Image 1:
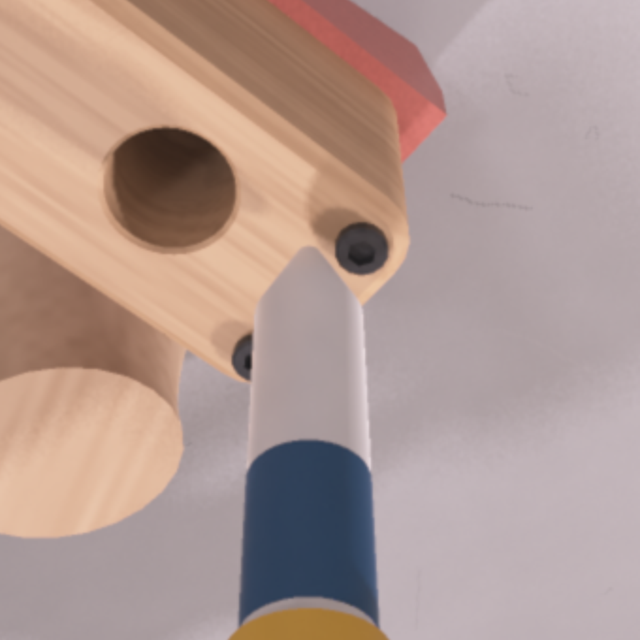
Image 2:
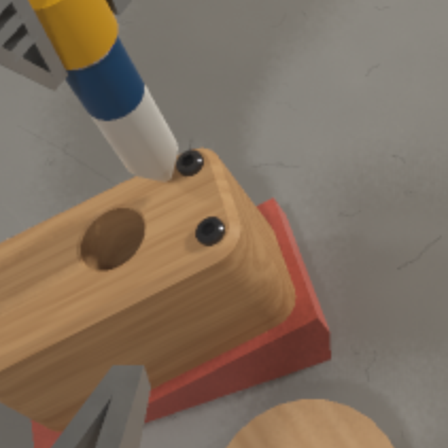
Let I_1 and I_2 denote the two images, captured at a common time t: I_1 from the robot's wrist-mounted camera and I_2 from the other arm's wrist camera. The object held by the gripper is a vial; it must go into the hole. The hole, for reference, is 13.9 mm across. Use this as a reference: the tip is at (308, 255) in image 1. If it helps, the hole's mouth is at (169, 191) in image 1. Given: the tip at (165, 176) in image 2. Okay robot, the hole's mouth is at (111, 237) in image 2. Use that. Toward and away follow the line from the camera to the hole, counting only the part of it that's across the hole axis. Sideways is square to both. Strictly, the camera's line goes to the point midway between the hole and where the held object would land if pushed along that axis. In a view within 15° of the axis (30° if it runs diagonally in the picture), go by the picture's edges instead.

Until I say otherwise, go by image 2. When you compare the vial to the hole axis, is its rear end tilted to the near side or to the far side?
near side
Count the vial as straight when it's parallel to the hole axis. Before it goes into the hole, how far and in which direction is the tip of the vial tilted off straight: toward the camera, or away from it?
10° away from the camera
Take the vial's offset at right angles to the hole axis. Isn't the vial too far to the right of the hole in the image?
Yes
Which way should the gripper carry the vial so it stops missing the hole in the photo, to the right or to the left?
It should carry it to the left.
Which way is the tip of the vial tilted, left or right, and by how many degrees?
Left, 4 degrees
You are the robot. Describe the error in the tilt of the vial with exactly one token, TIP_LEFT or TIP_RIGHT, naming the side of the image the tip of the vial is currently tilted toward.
TIP_LEFT
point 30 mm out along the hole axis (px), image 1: (123, 350)
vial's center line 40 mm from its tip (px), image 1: (308, 583)
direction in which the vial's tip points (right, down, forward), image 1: [0.00, -0.63, 0.78]
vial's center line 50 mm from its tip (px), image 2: (69, 22)
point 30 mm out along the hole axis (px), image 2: (25, 157)
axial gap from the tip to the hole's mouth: 3.7 mm
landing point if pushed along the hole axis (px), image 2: (173, 185)
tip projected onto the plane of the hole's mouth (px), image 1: (309, 238)
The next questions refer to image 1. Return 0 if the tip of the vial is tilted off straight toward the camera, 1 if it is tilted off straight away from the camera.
0
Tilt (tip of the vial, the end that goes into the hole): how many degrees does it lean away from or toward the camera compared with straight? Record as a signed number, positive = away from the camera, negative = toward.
-10°
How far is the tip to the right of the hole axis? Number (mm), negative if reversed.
15.2
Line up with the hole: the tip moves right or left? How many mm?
left, 15.2 mm
